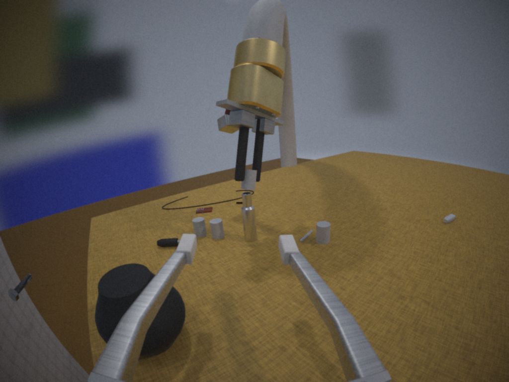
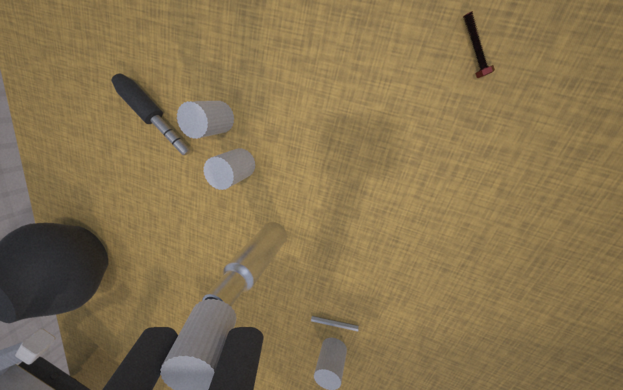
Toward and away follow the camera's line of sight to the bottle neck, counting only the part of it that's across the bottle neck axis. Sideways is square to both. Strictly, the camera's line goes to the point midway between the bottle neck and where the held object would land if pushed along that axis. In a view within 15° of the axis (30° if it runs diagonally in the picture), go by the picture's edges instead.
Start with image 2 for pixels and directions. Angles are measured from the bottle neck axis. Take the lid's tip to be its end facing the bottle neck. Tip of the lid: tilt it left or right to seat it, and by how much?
Right by 13°

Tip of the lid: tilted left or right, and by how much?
Left by 13°

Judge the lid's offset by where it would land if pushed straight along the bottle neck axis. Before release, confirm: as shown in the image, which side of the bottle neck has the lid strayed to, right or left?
Right

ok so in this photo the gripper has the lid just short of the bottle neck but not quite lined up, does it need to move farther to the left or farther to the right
farther to the left

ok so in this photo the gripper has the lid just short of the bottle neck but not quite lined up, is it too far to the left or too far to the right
too far to the right
